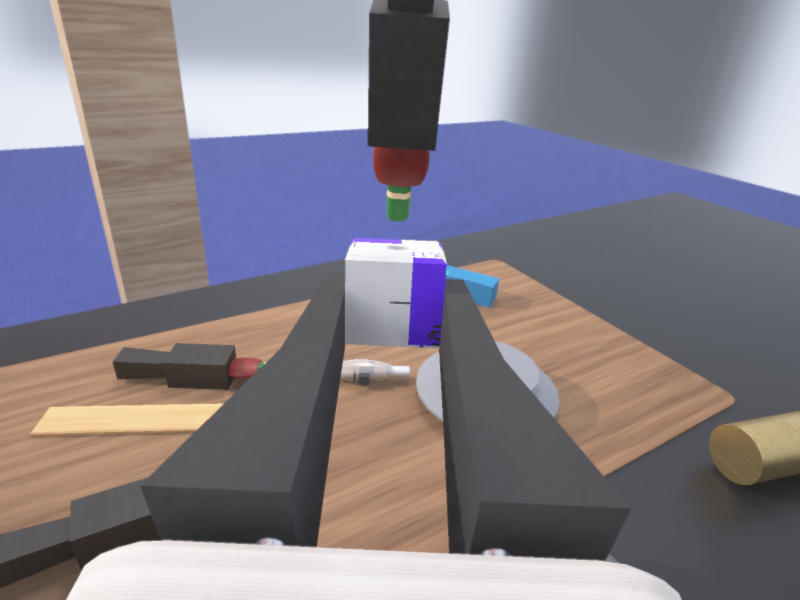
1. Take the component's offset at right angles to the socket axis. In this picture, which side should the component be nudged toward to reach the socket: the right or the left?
It should be nudged toward the right.
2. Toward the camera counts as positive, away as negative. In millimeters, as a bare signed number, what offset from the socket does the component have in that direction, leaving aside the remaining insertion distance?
-5.3
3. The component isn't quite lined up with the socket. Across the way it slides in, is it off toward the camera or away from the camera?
away
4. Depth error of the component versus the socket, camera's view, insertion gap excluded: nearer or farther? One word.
farther
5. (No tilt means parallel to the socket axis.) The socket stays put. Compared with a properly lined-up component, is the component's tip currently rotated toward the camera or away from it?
The tip is rotated 22° away from the camera.
